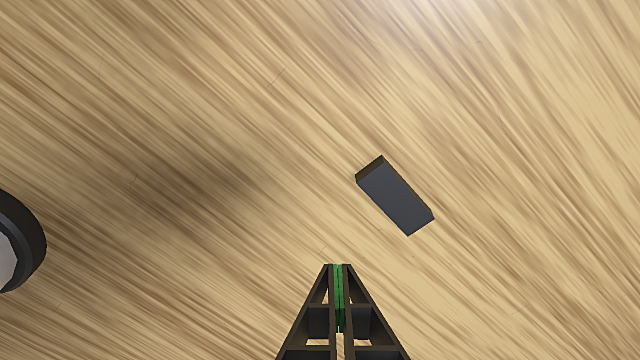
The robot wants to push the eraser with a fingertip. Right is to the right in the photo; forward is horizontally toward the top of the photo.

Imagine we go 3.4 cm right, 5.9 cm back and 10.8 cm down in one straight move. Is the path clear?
Yes.
